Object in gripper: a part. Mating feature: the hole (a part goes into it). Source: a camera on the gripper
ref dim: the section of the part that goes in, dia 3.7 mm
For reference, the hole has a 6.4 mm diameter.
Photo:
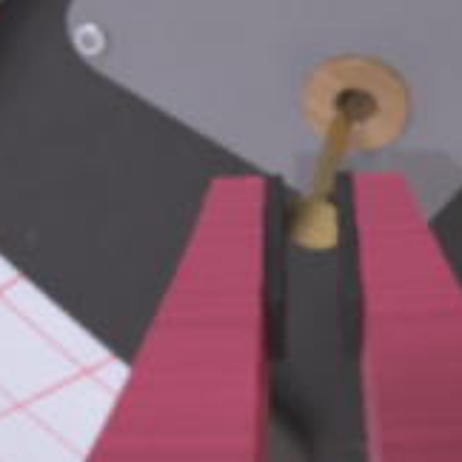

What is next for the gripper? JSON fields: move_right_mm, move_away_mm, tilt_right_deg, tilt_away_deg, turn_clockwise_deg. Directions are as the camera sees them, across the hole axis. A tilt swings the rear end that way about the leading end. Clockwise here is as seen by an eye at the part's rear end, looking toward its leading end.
{"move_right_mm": 1.5, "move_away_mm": -0.1, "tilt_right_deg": 0, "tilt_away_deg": 0, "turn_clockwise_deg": 0}
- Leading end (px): [345, 106]
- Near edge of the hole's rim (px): [359, 91]
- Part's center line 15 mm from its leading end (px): [330, 164]
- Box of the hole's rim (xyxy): [334, 90, 375, 125]
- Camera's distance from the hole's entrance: 14.9 cm
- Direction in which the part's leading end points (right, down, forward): [0.19, -0.56, 0.81]
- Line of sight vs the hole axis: 34°
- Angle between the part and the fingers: 11°
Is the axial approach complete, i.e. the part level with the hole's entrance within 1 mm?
Yes
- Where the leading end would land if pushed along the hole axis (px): [345, 106]
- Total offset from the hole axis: 1.5 mm
